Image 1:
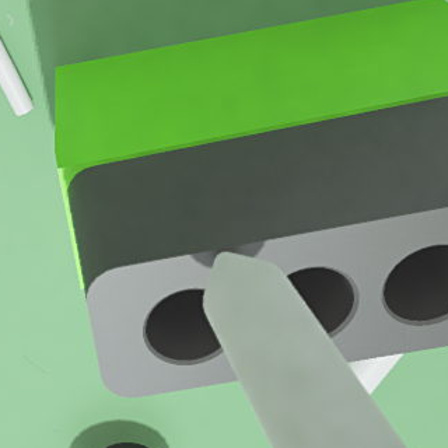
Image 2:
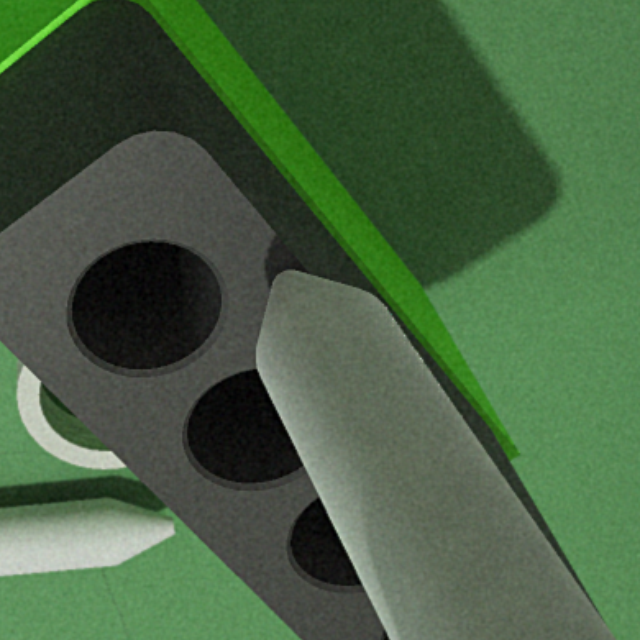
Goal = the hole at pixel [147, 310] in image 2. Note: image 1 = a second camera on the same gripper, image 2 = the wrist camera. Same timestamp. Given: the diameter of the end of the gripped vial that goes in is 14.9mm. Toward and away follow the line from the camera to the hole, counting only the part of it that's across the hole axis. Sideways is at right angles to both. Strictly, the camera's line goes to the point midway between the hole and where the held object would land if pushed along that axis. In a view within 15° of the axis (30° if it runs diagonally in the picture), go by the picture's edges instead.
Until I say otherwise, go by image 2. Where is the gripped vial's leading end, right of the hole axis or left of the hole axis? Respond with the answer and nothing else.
Right
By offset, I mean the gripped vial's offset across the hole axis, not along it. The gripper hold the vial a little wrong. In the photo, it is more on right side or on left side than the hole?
Right side
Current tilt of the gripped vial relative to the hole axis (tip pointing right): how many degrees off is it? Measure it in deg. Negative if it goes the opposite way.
-3.8
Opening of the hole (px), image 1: (190, 327)
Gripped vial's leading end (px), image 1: (224, 260)
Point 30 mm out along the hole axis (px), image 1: (228, 434)
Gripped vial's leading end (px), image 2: (288, 283)
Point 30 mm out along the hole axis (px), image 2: (188, 470)
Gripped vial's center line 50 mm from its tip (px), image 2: (463, 582)
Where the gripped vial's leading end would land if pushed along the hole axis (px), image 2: (287, 282)
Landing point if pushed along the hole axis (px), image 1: (224, 260)
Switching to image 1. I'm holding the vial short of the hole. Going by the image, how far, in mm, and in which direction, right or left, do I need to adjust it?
10.6 mm, left
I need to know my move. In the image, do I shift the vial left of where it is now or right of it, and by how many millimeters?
Left of it, 10.6 mm
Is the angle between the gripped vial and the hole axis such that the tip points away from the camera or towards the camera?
Away
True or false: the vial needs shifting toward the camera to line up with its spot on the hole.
False
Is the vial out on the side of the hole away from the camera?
No
